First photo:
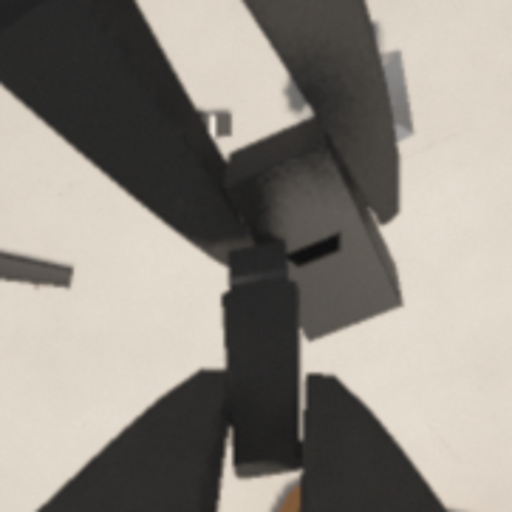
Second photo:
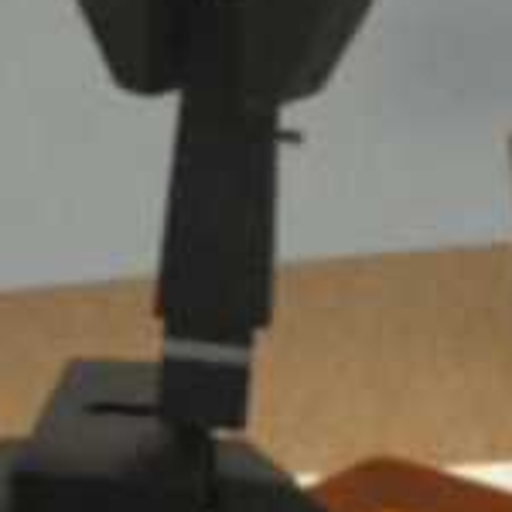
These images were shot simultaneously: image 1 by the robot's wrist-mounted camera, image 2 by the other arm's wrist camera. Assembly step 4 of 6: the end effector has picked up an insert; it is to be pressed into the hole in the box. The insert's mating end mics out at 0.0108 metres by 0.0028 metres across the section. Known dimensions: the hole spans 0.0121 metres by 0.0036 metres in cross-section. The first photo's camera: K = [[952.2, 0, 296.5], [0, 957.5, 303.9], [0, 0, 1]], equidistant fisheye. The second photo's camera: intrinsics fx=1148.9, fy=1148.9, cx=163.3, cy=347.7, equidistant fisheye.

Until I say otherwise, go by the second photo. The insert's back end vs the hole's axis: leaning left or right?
Right
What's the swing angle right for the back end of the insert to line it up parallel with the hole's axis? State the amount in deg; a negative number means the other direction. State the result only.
-3
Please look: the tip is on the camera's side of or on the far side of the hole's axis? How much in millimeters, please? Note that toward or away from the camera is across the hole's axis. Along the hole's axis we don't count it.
5.6 mm to the camera's side
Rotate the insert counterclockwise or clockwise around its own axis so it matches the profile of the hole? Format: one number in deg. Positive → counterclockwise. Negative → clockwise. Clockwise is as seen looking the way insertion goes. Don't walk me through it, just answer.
+14
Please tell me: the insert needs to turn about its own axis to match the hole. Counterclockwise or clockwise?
Counterclockwise
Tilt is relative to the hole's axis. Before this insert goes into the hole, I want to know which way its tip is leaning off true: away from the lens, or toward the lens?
Toward the lens
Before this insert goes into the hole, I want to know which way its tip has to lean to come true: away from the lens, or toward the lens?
Away from the lens
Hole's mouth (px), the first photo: (315, 251)
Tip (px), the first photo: (258, 250)
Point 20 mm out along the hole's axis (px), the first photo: (318, 309)
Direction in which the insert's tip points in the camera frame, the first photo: [-0.05, -0.69, 0.72]
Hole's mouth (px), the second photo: (128, 409)
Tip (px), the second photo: (204, 425)
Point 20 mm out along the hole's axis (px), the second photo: (129, 247)
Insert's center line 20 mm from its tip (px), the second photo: (217, 252)
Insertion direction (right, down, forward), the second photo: [-0.01, 0.95, 0.33]
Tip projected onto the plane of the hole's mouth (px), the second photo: (204, 429)
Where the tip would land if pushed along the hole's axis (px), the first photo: (258, 249)
